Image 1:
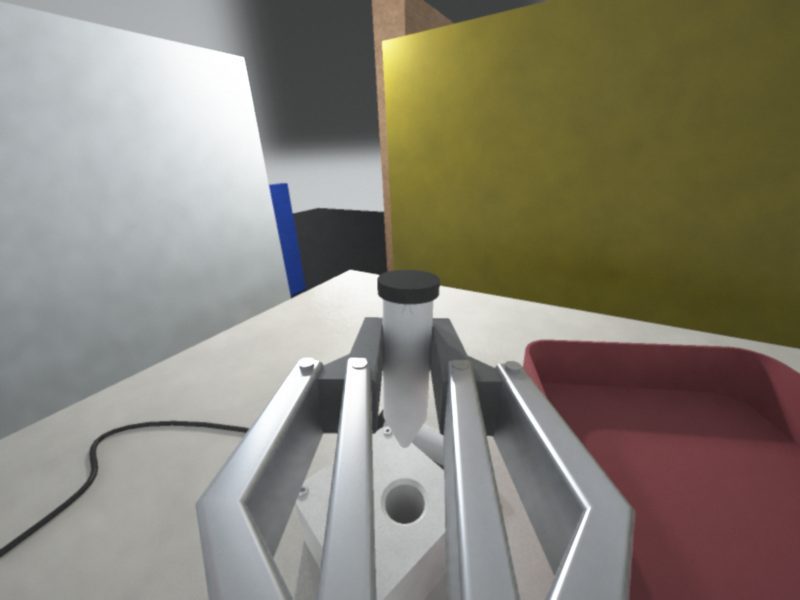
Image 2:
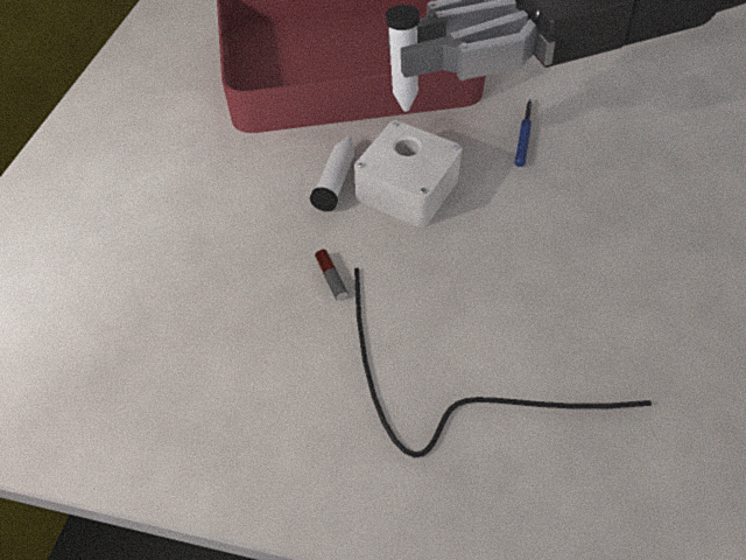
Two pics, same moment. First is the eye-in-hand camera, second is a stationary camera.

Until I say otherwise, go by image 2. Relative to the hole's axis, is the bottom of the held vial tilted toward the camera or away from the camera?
toward
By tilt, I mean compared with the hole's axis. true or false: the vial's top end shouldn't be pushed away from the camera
true
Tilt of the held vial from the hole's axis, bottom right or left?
right
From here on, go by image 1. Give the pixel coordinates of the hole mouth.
(404, 500)
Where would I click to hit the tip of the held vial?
(404, 443)
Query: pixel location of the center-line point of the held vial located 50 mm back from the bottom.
(406, 346)
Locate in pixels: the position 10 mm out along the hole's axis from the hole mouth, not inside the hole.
(404, 486)
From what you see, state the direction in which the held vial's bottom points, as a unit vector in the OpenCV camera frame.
[-0.01, 0.93, 0.37]
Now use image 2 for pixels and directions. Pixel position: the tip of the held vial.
(406, 109)
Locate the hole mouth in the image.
(407, 145)
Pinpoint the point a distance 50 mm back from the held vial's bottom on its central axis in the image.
(403, 51)
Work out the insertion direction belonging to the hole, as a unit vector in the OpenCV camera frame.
[0.01, 0.59, 0.81]
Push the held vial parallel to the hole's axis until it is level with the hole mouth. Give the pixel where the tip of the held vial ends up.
(404, 145)
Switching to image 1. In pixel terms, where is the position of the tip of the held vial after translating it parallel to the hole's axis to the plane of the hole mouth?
(406, 496)
